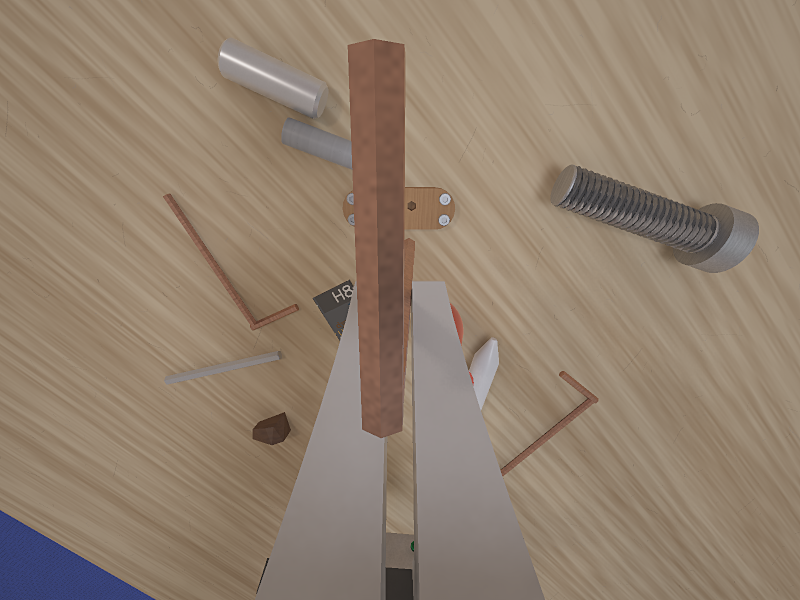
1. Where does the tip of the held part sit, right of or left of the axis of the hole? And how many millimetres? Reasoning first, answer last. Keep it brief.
Tip at (408, 244), hole at (411, 206)
Gap along the axis ≈ 77.7 mm
Pushed straight in, it lands at (409, 209)
Its miss has a component of 2.4 px left
Scale that way ≈ 1.98 px/mm
Offset = 2.4 / 1.98 = 1.2 mm
So: 1.2 mm left
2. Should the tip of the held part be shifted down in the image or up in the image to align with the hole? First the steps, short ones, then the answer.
Tip at (408, 244), hole at (411, 206)
Gap along the axis ≈ 77.7 mm
Pushed straight in, it lands at (409, 209)
Its miss has a component of 3.5 px down in the image
Scale that way ≈ 2.02 px/mm
Offset = 3.5 / 2.02 = 1.7 mm
So: Up
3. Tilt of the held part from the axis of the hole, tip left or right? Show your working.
Tip at (408, 244)
50 mm back along its center line: (400, 295)
If it were straight, that would be at (408, 307)
The difference has a component of 7.7 px left
At about 5.5 px/mm, that's 7.7 / 5.5 = 1.4 mm
Its back end leans asin(1.4 / 50) = 2° that way, so its tip points right
So: Right
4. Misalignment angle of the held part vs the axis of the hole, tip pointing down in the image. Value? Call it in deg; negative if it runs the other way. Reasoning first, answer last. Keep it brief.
Tip at (408, 244)
50 mm back along its center line: (400, 295)
If it were straight, that would be at (408, 307)
The difference has a component of 11.6 px up in the image
At about 5.1 px/mm, that's 11.6 / 5.1 = 2.3 mm
Its back end leans asin(2.3 / 50) = 3° that way, so its tip points down in the image
So: 3
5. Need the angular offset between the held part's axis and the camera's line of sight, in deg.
11
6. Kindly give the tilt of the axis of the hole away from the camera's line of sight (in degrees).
7
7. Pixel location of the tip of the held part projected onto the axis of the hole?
(412, 239)
